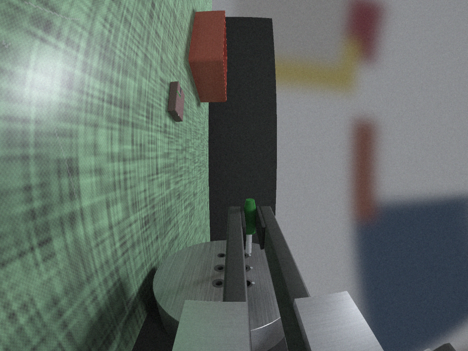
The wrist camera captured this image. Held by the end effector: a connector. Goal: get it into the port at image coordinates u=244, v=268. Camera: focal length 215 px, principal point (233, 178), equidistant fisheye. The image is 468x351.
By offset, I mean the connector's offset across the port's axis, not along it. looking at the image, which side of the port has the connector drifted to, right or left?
right
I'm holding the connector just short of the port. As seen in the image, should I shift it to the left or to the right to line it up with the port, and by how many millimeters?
To the left, 2.8 mm
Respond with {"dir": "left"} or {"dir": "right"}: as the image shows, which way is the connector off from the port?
{"dir": "right"}
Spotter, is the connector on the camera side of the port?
No
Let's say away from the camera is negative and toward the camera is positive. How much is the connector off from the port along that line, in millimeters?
-9.0 mm
